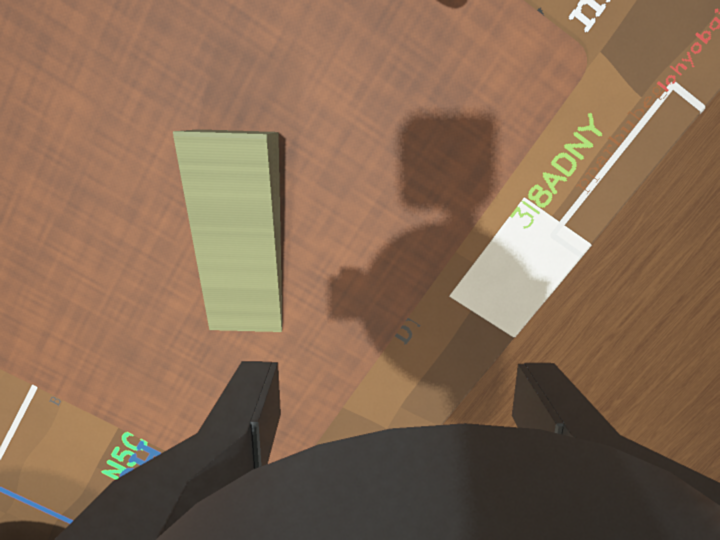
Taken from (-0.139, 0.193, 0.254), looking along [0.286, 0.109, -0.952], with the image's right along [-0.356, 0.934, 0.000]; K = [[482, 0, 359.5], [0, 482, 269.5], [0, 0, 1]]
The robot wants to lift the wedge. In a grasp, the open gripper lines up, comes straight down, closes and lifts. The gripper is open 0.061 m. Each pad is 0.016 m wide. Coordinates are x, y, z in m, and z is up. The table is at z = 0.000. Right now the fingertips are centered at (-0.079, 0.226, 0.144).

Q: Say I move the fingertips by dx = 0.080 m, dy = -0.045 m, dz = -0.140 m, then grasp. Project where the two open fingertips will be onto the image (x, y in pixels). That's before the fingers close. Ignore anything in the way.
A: (201, 346) and (307, 346)

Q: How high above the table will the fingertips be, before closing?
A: 0.004 m

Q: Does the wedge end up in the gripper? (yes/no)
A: no
